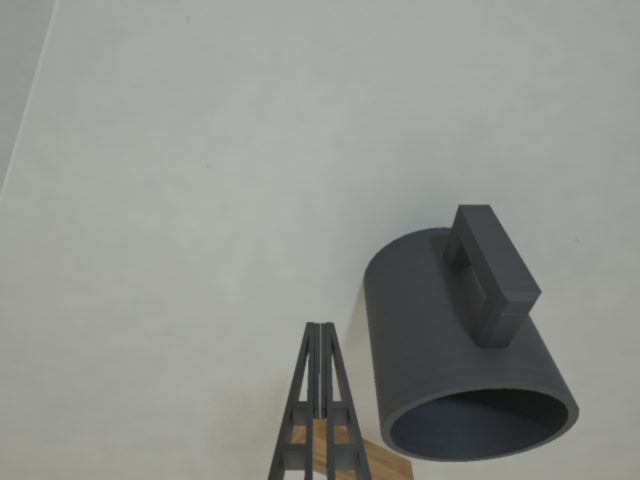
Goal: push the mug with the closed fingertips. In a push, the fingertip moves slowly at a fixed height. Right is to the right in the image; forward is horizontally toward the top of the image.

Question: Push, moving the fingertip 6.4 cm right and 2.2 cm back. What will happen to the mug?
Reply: It slides, and turns clockwise by about 25° (seen from above).
